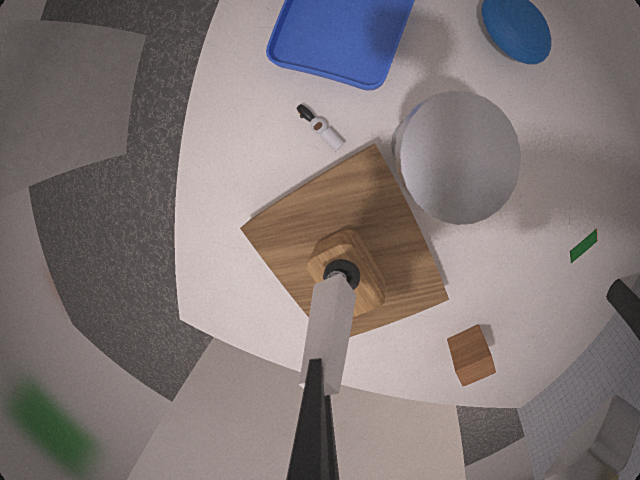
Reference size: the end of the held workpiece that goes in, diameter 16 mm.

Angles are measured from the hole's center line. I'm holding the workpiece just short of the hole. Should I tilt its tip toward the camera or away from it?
Away from the camera.
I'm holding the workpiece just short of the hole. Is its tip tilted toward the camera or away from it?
Toward the camera.
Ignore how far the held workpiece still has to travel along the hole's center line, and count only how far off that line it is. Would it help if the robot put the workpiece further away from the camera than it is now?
Yes
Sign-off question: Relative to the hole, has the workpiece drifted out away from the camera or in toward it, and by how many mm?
In toward the camera, 3.3 mm
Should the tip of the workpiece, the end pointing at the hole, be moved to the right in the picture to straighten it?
Yes
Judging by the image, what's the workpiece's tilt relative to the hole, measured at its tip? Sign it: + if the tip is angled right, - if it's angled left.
-2°
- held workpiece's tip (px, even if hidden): (336, 278)
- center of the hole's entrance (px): (341, 278)
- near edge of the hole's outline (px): (343, 270)
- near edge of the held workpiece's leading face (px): (338, 271)
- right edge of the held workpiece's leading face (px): (345, 279)
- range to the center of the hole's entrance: 20.5 cm
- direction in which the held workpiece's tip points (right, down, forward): [0.15, -0.48, 0.87]
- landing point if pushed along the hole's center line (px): (337, 274)
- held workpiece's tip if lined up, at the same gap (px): (340, 282)
